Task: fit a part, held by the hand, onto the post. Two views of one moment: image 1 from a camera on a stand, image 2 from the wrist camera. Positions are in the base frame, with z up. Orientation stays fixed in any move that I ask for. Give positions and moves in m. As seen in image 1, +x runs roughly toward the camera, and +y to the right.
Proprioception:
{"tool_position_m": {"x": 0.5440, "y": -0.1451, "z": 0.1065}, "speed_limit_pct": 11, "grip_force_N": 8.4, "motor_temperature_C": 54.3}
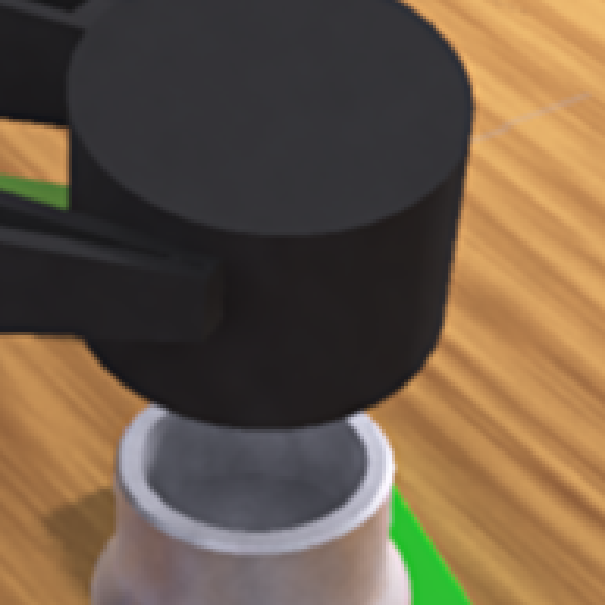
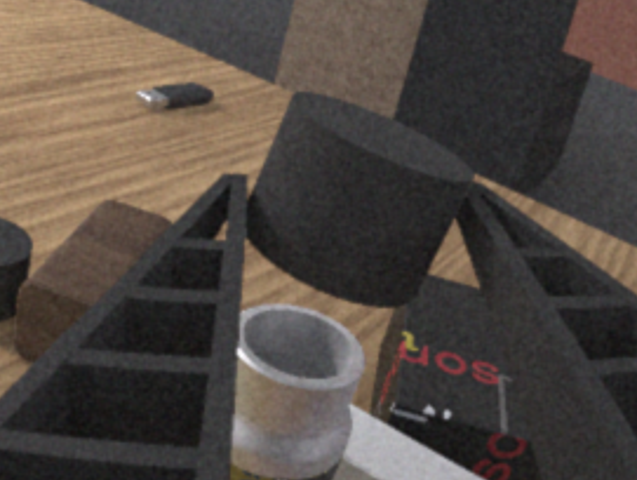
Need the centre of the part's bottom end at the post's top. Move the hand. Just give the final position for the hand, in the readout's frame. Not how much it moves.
{"x": 0.5439, "y": -0.1452, "z": 0.0903}
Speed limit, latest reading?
11%
